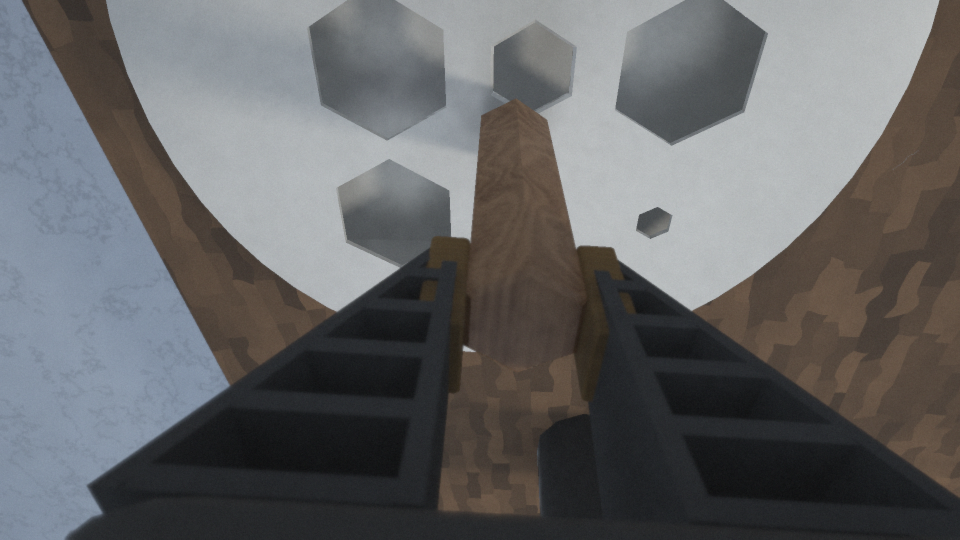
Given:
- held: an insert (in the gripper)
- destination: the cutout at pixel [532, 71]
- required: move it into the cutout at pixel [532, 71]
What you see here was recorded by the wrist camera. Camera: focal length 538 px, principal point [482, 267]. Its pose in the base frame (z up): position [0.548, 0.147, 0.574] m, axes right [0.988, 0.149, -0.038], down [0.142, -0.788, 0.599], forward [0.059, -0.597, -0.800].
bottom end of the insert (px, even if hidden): [512, 134]
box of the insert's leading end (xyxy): [482, 102, 543, 164]
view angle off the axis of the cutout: 17 degrees
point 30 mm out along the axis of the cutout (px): [535, 100]
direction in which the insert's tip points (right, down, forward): [0.03, -0.56, 0.83]
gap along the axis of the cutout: 6.4 mm
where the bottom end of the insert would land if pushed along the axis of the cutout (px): [512, 128]

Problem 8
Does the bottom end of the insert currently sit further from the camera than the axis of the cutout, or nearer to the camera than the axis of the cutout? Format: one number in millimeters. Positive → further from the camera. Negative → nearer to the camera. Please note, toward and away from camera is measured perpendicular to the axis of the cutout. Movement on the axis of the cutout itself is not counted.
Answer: +20.5

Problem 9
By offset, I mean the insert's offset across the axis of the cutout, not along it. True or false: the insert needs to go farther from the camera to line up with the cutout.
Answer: False

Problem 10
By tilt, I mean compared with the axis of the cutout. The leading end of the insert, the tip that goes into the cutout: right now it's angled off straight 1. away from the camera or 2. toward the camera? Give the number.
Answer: 1

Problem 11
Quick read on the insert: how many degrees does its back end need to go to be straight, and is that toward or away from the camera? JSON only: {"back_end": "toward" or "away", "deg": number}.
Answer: {"back_end": "away", "deg": 3}

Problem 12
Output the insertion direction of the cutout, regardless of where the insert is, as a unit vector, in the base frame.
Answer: [0.00, 0.00, -1.00]

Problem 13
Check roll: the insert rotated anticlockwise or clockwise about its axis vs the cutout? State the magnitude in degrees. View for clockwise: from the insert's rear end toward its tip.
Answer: 3 degrees clockwise

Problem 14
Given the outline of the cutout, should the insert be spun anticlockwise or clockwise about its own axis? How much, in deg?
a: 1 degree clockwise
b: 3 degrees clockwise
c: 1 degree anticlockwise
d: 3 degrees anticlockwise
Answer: d

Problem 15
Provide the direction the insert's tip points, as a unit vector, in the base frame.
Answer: [0.00, -0.05, -1.00]

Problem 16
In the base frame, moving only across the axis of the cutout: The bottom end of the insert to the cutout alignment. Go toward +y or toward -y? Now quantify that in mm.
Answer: 22.0 mm +y

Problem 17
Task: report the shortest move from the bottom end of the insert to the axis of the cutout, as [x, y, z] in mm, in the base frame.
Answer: [3.2, 22.0, 0.0]

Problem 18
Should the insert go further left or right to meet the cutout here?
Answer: right

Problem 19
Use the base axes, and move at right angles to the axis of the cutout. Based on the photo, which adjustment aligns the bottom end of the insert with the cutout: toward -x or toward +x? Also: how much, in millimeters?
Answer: 3.2 mm +x

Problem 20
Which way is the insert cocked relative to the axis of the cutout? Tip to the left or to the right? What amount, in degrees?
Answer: 1 degree left
